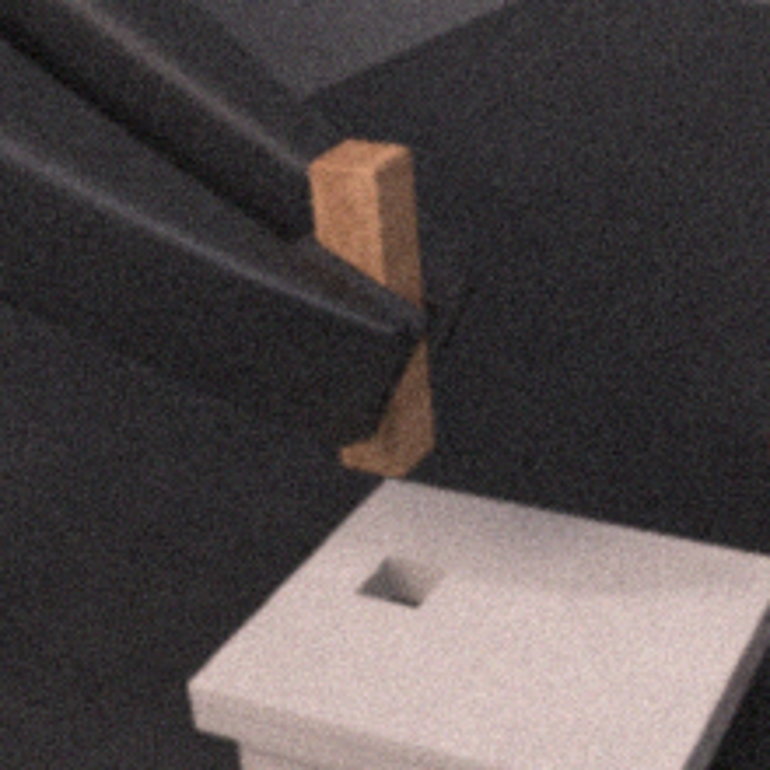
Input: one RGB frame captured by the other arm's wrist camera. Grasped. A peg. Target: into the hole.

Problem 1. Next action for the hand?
It's lined up and straight, so guide it straight in.
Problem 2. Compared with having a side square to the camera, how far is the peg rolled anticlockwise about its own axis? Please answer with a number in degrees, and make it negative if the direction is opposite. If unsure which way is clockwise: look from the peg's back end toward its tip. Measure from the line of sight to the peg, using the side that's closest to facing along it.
-31
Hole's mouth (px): (403, 581)
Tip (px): (389, 457)
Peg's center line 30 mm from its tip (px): (364, 196)
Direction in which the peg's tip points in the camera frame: [0.02, 0.88, 0.47]
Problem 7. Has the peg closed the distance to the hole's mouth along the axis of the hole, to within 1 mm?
No
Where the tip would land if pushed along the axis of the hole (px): (401, 580)
